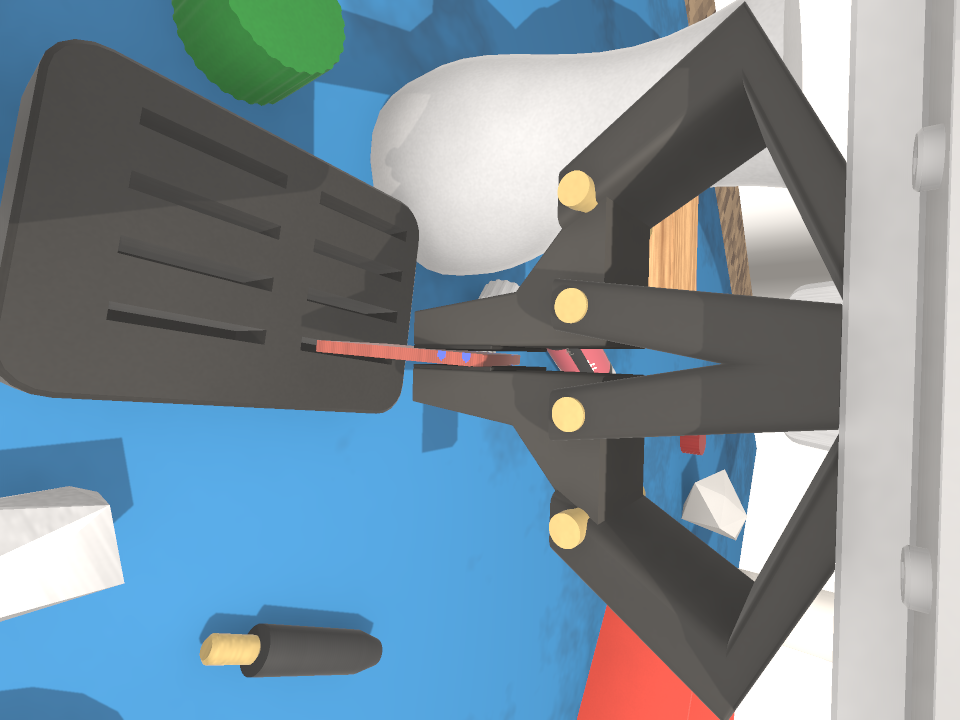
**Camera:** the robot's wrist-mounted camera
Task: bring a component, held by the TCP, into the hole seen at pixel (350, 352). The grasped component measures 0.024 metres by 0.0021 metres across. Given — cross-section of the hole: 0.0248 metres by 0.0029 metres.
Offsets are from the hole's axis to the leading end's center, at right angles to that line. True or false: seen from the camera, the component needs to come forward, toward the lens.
False

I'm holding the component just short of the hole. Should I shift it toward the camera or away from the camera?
I should shift it away from the camera.

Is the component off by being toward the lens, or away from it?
Toward the lens, 6.0 mm.

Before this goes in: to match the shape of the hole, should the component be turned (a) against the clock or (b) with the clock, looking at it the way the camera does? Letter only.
b

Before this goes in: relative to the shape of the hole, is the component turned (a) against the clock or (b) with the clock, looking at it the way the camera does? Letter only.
a

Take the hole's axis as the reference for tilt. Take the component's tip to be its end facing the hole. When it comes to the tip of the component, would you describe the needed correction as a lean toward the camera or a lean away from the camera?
Away

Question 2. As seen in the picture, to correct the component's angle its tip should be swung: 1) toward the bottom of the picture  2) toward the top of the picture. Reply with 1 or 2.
1

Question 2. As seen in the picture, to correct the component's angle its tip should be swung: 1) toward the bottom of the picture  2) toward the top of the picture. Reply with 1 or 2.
1

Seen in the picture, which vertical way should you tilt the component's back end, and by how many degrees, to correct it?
Up, 4°

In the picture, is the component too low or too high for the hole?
It's too high in the picture.

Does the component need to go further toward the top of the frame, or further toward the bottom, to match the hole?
Further toward the bottom
